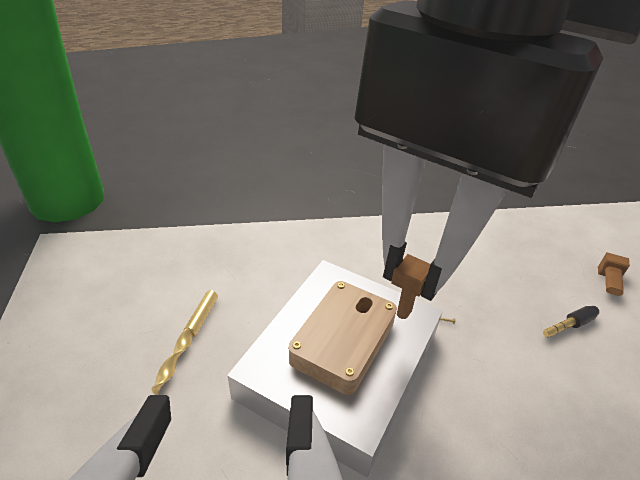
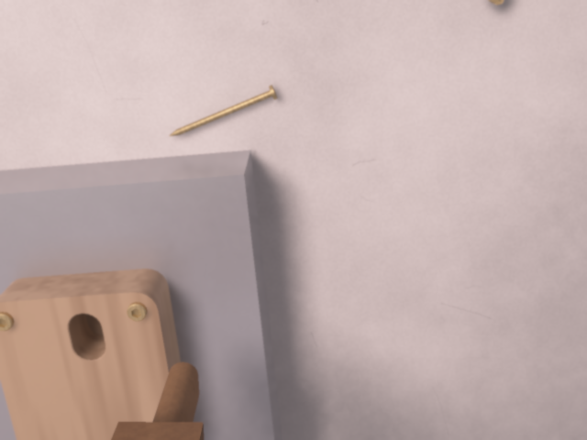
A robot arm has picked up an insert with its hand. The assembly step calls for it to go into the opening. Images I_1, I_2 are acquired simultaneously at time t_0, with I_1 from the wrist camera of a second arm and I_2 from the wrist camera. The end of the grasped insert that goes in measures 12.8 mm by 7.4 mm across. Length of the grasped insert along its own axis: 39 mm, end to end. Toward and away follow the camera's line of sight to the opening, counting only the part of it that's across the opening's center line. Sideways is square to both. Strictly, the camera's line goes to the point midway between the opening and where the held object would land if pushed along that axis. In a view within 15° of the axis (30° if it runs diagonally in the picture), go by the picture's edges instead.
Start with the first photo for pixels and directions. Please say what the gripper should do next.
Turn the insert 5° anticlockwise, as seen from its rear end. Shift the insert 26 mm to the left and 13 mm away from the viewer. Then slide it straight in.
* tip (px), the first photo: (404, 311)
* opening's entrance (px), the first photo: (364, 305)
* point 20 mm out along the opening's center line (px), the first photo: (367, 284)
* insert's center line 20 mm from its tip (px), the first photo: (409, 289)
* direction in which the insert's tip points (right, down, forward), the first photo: [-0.04, 0.75, 0.66]
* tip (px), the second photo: (184, 384)
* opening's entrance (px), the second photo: (87, 337)
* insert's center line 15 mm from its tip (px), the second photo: (173, 420)
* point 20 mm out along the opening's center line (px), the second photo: (63, 378)
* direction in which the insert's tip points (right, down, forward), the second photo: [0.01, -0.34, 0.94]
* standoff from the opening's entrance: 17 mm
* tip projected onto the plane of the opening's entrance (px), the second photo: (194, 349)
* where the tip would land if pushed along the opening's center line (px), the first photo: (400, 328)
